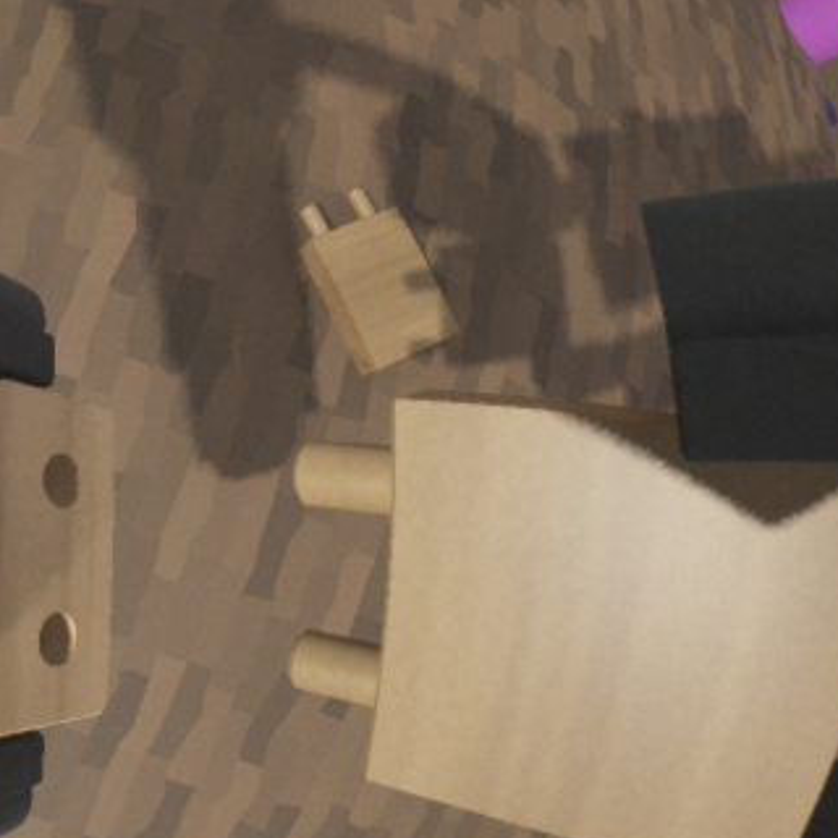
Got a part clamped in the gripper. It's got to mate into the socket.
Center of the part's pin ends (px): [302, 568]
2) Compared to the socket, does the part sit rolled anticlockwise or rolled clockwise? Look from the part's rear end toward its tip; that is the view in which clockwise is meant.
Anticlockwise
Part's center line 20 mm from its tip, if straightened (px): [538, 578]
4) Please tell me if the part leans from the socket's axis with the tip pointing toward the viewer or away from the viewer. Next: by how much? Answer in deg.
1 degree toward
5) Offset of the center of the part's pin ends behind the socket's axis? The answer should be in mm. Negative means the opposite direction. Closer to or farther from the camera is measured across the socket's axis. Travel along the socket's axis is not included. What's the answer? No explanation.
2.3
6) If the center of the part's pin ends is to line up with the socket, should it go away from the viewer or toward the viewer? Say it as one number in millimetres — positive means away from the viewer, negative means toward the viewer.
-2.3
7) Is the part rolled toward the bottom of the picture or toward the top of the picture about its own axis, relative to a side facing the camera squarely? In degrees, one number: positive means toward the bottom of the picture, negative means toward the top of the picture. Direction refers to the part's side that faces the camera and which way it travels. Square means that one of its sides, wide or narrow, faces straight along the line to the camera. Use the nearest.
20
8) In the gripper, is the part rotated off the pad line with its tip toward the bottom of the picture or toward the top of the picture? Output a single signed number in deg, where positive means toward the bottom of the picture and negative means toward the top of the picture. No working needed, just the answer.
-11
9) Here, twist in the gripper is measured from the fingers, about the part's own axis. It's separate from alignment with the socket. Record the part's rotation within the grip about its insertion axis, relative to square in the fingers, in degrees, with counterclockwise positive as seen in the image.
-7°
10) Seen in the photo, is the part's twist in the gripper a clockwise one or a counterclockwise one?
It's a clockwise twist.
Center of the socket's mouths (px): [60, 559]
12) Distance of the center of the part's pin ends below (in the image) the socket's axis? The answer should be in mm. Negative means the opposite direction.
0.0
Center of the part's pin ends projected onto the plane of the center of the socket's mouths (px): [75, 560]
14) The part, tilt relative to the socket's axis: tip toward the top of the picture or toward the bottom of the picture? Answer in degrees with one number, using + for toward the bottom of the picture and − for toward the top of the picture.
-7
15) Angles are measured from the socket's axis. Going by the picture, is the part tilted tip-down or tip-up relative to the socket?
tip-up
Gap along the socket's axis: 25.3 mm
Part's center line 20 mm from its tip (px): [535, 609]
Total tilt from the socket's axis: 7 degrees
